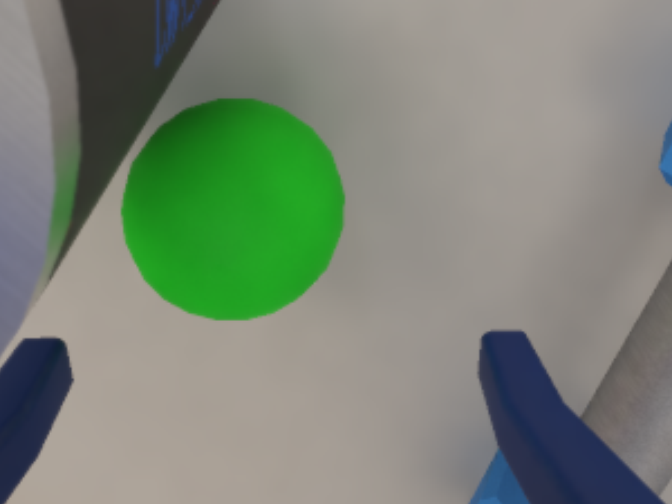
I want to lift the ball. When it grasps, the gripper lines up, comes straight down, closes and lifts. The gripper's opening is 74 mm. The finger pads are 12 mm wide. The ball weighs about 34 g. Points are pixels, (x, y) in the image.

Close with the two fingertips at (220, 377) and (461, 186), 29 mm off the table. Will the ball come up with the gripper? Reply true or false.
false
